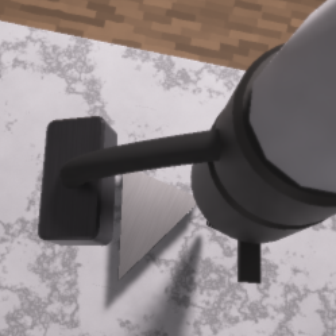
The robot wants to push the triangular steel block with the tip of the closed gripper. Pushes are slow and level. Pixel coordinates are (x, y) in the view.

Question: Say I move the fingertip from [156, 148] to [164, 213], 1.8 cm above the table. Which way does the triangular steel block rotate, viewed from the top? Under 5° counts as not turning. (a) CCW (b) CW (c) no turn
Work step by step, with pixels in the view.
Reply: In the view, it goes mostly down.
The center of mass is at [147, 216].
The push's line passes right of the center of mass.
Pushing down, right of the center of mass, turns it clockwise.
Answer: b
